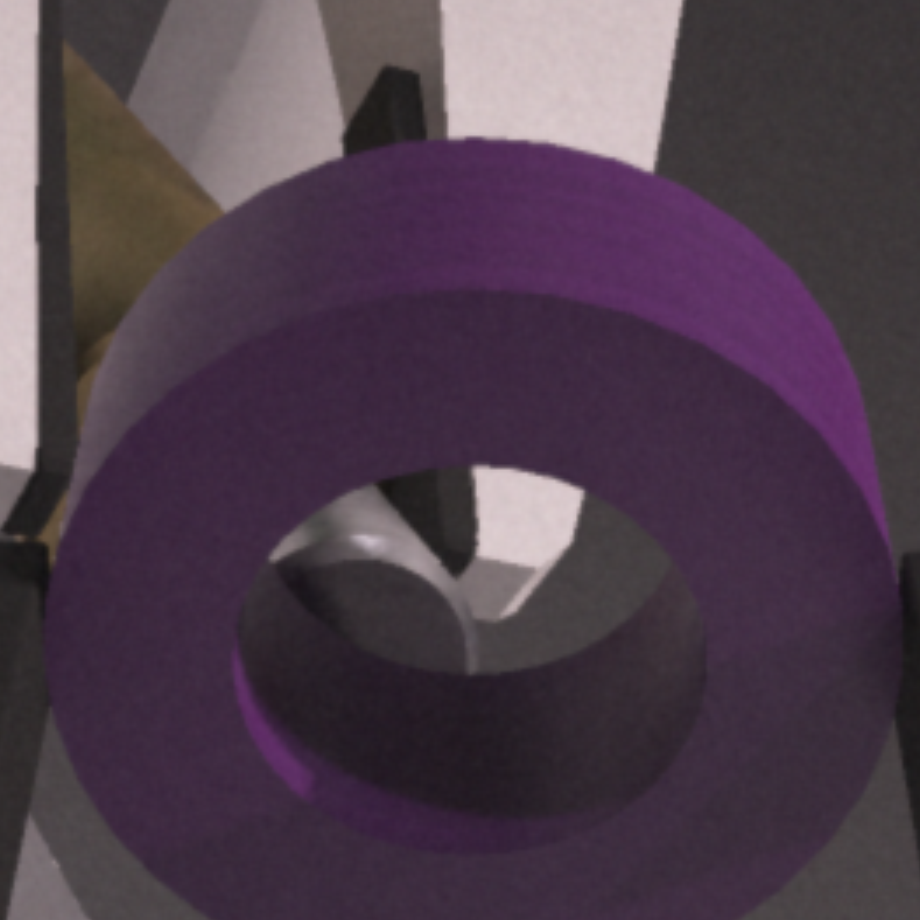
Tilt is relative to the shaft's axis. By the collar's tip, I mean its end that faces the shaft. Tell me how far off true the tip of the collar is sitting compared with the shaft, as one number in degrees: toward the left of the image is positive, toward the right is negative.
-19°
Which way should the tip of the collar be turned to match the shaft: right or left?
Left
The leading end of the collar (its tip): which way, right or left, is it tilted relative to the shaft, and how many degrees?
Right, 19°
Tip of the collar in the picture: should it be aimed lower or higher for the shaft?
lower
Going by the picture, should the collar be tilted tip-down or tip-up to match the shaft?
tip-down
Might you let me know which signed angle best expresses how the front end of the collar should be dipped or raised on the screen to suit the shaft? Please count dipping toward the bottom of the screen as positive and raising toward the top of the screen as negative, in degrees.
+11°
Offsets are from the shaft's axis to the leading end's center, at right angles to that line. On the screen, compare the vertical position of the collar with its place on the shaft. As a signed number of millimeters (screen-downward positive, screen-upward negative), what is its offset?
-10.9 mm
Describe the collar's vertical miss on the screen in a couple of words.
Too far up
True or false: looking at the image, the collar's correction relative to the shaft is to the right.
False
